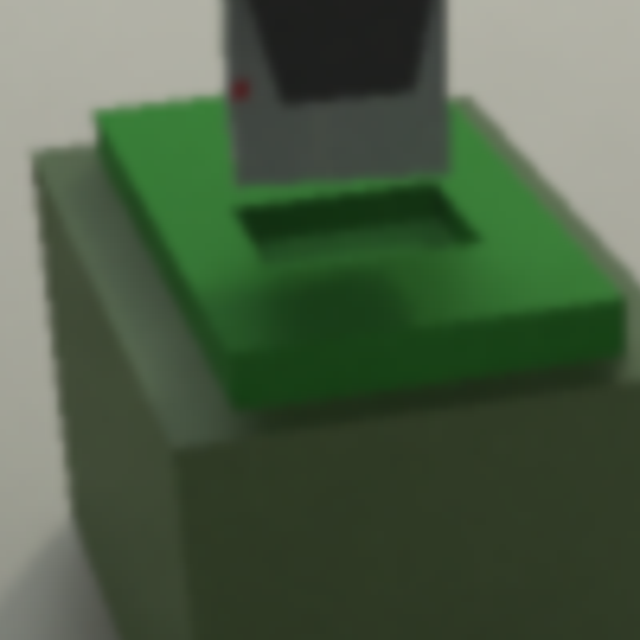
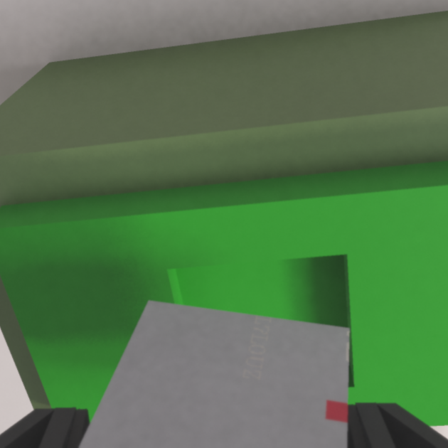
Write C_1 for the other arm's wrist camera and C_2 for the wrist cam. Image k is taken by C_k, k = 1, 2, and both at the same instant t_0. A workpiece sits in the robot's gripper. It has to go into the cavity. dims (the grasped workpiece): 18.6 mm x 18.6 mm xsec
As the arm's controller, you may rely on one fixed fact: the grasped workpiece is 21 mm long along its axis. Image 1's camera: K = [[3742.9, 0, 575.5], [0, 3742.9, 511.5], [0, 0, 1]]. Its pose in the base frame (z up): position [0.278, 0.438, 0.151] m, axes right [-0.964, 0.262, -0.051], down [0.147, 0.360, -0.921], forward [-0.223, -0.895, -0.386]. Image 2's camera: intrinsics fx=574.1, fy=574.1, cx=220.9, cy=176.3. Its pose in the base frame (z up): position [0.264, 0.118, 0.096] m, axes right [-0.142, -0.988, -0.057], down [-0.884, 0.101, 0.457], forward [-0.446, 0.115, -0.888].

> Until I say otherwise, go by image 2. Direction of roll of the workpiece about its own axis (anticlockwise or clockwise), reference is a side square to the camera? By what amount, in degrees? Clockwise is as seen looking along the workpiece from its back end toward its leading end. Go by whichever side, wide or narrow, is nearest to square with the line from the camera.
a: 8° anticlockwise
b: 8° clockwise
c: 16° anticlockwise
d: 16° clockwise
a
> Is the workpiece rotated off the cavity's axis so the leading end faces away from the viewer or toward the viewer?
toward
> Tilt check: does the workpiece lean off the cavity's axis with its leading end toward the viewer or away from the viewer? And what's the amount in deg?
toward, 2°
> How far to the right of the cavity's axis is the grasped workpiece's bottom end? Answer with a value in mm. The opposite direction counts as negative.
-2.2
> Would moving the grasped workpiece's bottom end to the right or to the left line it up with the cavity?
right
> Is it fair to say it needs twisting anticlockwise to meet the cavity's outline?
Yes
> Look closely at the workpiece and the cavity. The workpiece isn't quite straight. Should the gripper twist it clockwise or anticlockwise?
anticlockwise
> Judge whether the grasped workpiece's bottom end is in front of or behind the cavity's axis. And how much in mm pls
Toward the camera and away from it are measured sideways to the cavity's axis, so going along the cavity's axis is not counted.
in front, 1.3 mm
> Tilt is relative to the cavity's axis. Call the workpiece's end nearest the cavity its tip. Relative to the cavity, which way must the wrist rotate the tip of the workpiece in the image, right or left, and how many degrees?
Left, 9 degrees
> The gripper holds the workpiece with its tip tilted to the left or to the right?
The tip is tilted to the right.
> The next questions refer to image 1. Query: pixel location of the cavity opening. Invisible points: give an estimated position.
x=354, y=225
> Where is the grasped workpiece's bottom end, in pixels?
x=335, y=135
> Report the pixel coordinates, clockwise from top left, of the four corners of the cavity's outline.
x=229, y=207, x=435, y=181, x=485, y=242, x=269, y=272
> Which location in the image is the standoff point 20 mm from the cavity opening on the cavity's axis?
x=338, y=8
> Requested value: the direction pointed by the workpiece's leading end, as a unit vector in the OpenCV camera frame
[0.00, 0.86, 0.52]
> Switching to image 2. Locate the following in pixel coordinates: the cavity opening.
x=265, y=331
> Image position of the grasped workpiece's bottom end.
x=244, y=384
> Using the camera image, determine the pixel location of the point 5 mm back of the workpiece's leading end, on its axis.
x=235, y=427
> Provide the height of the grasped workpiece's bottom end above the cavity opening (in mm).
9.1 mm
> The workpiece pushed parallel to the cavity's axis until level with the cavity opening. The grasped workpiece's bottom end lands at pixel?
x=246, y=322
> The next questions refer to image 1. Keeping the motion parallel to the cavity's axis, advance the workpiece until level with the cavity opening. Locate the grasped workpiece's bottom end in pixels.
x=343, y=233
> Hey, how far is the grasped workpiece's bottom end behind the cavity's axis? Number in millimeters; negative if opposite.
-2.2
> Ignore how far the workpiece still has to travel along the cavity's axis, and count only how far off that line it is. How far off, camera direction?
2.2 mm too close to the camera.
